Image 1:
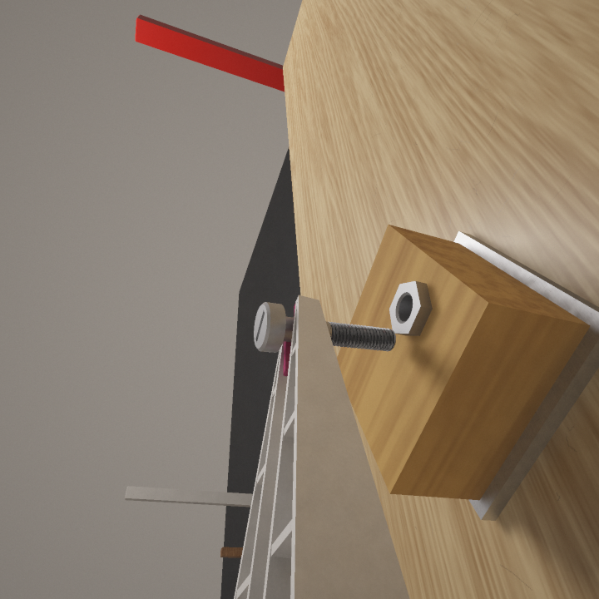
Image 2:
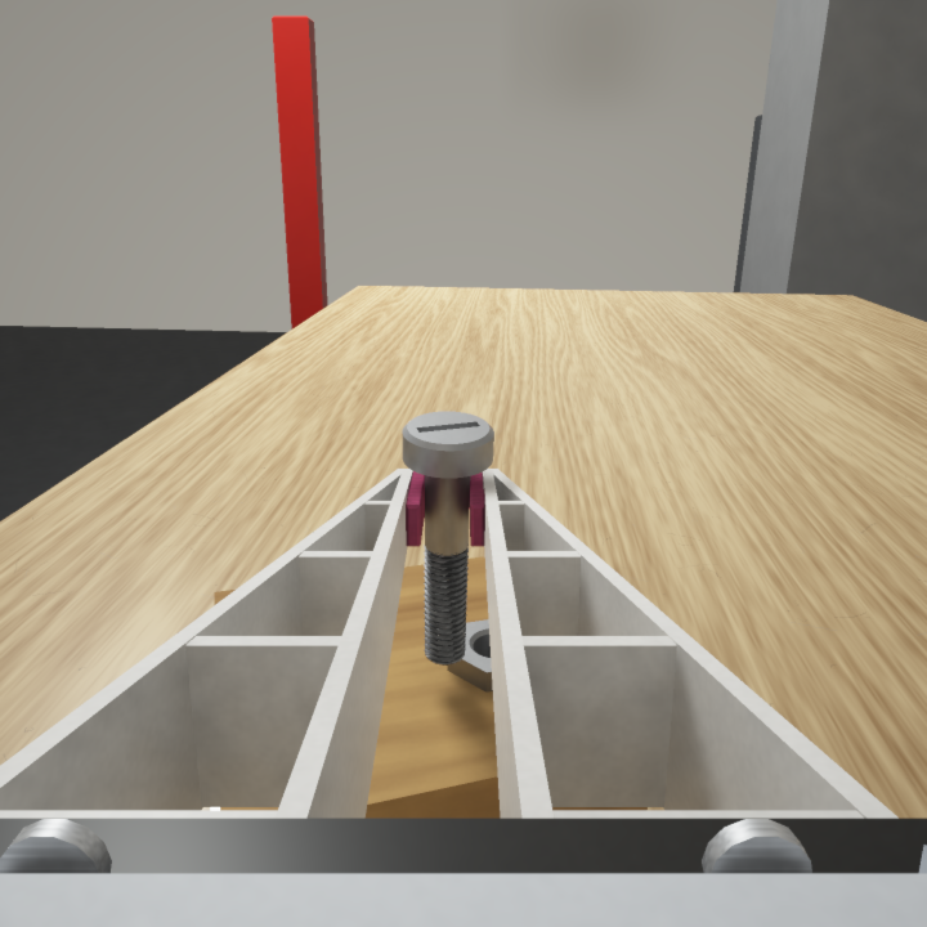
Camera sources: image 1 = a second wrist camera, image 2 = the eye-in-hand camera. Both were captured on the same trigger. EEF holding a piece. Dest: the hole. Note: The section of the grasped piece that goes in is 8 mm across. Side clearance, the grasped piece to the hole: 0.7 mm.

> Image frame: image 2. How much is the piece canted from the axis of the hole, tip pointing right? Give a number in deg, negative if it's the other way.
-1
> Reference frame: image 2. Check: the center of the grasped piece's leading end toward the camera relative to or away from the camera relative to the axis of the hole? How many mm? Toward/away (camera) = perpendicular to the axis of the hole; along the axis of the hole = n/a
6.5 mm toward
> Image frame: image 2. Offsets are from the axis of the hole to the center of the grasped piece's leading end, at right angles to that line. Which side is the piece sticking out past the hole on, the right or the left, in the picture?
left
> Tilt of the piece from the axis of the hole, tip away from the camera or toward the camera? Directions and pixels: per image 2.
away
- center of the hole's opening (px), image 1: (403, 307)
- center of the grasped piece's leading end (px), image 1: (390, 340)
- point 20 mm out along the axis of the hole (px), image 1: (350, 296)
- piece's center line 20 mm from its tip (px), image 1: (338, 334)
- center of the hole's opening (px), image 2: (496, 642)
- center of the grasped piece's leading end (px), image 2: (444, 652)
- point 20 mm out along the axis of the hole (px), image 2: (499, 552)
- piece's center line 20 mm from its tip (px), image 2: (446, 564)
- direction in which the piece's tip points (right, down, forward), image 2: [-0.02, 0.90, 0.44]
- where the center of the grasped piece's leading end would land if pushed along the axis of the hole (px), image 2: (444, 660)
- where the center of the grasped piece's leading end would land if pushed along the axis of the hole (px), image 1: (394, 341)
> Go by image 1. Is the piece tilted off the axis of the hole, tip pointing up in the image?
yes
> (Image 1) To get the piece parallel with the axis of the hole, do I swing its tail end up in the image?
yes
